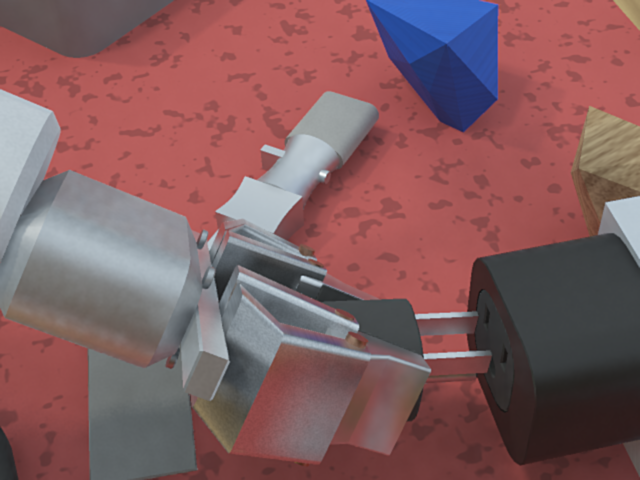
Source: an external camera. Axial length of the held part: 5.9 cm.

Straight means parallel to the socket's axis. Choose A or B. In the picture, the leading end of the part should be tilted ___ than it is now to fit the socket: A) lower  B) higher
B
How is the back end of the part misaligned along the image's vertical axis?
Tilted up
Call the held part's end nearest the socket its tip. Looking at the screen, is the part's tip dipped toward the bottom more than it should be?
Yes
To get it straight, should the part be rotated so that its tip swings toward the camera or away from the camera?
Toward the camera
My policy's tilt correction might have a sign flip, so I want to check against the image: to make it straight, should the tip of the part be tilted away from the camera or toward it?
The tip should be tilted toward the camera.
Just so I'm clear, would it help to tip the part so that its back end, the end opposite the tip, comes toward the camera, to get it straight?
No
